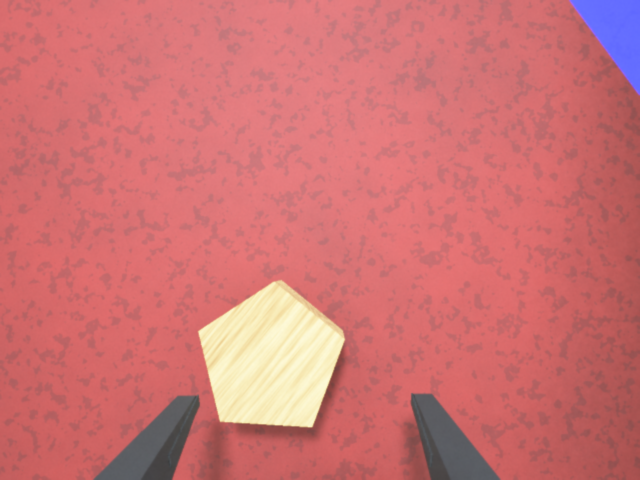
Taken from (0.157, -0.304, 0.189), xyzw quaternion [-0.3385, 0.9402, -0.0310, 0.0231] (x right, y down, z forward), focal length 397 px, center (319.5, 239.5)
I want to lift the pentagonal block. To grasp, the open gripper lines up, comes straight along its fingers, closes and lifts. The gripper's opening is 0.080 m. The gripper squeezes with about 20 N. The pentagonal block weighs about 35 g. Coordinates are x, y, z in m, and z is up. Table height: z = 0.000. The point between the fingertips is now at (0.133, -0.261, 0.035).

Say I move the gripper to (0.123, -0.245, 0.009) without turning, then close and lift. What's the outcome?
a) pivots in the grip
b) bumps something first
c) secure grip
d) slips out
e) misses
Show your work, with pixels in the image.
Open fingertips: (211, 423) and (392, 422)
Their height above the table: 0.009 m
Way in: clear.
Between the pads: nothing. They close 0.002 m to the side of it.
Answer: e

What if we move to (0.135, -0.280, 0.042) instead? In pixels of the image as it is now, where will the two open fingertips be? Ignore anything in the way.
(221, 360) and (442, 358)

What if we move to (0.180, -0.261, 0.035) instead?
(107, 318) and (313, 316)
